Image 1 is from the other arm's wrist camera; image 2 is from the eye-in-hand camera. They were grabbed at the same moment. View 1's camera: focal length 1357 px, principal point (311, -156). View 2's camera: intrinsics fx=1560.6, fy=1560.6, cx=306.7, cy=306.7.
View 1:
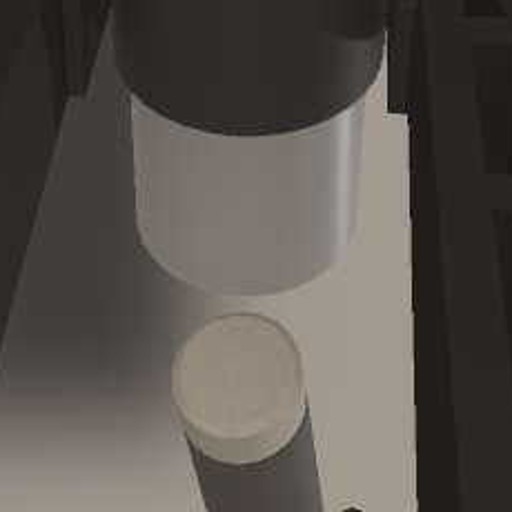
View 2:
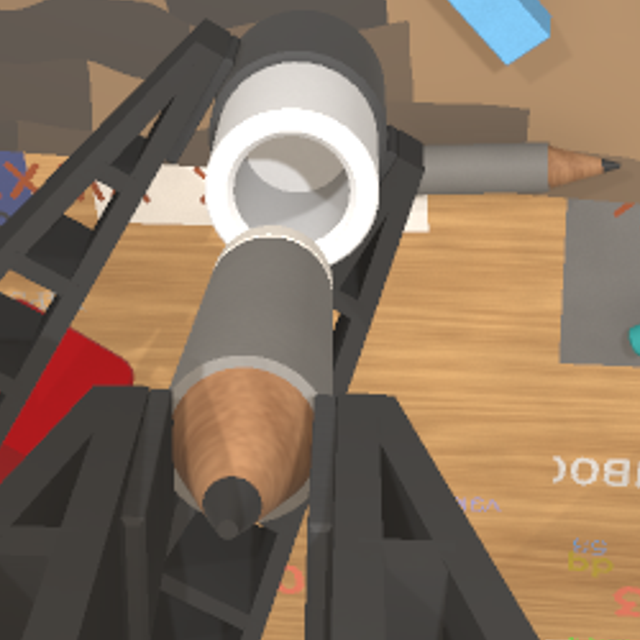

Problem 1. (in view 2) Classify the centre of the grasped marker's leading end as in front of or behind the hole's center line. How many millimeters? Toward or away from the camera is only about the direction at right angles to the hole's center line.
Behind, 4 mm

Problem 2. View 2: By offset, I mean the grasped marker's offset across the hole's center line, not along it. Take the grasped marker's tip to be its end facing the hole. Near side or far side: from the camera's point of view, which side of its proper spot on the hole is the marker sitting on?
Far side

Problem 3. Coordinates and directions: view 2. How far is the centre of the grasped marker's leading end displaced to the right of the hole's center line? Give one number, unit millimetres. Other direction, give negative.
-1

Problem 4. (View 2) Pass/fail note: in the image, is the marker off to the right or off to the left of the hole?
Off to the left

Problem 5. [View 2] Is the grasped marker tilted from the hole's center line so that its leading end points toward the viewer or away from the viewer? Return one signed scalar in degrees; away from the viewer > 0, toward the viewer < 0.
12

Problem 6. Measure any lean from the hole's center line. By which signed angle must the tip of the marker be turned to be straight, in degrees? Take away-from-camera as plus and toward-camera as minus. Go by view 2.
-12°
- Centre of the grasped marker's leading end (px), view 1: (236, 368)
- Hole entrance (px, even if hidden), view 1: (247, 210)
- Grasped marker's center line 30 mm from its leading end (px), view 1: (259, 480)
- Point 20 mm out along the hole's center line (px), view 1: (245, 330)
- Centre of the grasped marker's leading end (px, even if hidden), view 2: (272, 283)
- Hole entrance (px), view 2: (291, 193)
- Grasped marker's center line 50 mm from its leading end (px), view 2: (252, 392)
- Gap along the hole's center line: 21 mm
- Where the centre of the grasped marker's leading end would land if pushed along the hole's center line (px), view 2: (280, 221)
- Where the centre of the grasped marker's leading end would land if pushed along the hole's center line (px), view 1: (237, 240)
